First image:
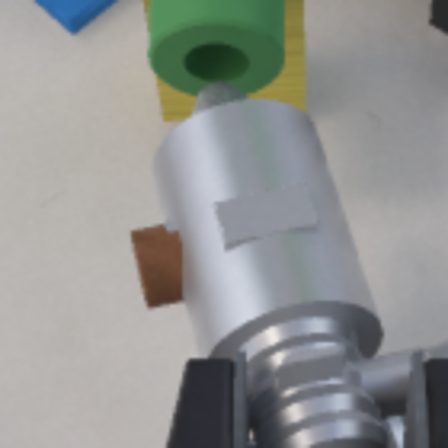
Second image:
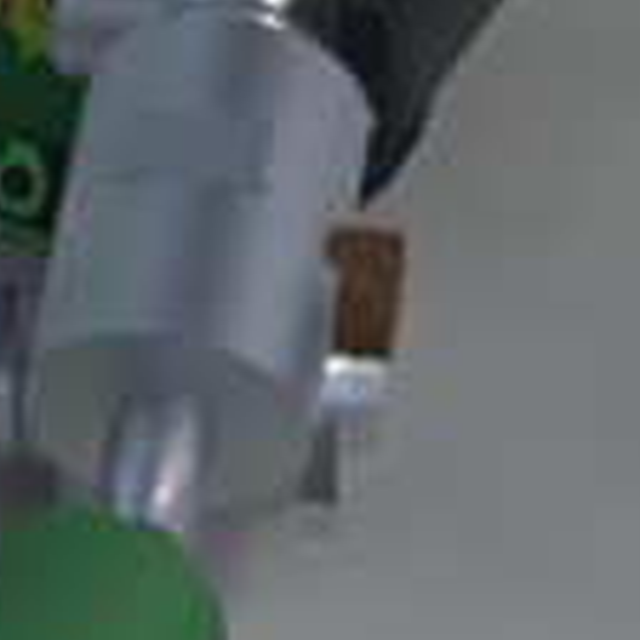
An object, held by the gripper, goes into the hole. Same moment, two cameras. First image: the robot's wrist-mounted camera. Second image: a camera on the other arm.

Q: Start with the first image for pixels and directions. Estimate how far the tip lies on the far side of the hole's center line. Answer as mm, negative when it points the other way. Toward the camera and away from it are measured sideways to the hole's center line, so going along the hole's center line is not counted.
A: 0
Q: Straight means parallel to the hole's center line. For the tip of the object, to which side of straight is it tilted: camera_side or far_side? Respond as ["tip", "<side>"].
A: ["tip", "far_side"]
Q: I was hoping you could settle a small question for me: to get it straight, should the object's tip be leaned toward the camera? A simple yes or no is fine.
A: Yes
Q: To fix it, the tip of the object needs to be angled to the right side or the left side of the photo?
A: It needs to be angled to the right side.
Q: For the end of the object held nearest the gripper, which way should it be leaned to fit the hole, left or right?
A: left
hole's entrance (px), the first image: (216, 62)
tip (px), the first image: (217, 95)
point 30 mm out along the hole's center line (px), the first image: (211, 351)
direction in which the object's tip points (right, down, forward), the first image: [-0.24, -0.85, 0.47]
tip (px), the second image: (141, 540)
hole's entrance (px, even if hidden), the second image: (115, 591)
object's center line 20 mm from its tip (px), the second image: (202, 241)
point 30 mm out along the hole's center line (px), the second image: (334, 217)
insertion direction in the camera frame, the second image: [-0.40, 0.72, -0.56]
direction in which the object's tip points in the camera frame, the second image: [-0.16, 0.85, -0.51]
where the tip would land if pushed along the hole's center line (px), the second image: (112, 590)
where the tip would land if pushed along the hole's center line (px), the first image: (217, 62)
